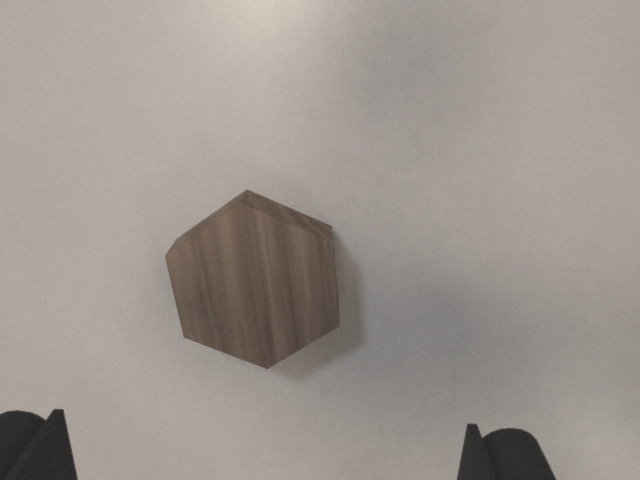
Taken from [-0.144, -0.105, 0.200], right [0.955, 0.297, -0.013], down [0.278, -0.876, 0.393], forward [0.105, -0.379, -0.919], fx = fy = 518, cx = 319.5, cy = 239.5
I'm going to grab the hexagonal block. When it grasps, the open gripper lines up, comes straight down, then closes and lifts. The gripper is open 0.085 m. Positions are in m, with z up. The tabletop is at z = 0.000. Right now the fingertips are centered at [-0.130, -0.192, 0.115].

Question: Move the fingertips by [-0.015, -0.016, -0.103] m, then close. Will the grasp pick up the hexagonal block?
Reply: Yes.

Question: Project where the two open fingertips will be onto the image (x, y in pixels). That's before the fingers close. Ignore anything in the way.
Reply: [144, 275] and [350, 282]

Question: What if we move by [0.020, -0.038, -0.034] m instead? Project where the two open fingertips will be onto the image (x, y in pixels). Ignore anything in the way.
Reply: [173, 465] and [445, 474]

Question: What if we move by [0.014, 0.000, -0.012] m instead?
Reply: [153, 423] and [502, 435]
